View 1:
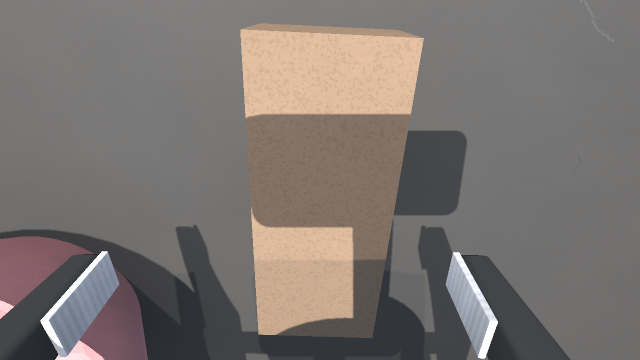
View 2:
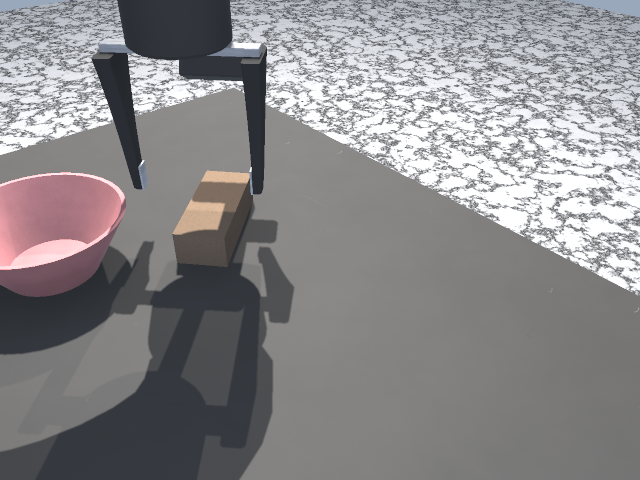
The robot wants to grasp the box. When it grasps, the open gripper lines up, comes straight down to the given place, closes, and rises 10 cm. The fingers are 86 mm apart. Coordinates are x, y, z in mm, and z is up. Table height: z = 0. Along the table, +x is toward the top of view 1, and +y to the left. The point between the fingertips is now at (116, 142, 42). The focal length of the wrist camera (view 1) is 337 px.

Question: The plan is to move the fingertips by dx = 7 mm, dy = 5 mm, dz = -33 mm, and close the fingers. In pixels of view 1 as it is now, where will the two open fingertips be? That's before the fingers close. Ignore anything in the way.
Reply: (146, 184) and (403, 185)

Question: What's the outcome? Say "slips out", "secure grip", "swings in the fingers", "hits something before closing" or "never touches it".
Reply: secure grip

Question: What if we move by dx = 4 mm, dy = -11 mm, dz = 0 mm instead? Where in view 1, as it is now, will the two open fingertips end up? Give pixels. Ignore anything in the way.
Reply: (152, 255) and (493, 255)

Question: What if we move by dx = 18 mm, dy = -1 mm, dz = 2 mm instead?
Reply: (90, 213) and (468, 213)

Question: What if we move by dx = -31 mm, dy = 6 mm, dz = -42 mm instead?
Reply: (176, 253) and (386, 254)

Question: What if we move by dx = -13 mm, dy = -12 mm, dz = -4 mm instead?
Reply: (176, 292) and (477, 293)

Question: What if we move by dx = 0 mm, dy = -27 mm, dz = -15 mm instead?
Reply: (232, 232) and (522, 233)

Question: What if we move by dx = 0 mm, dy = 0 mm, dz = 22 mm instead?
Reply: (56, 341) and (484, 342)

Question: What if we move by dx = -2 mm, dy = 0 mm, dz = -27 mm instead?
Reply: (160, 215) and (420, 216)
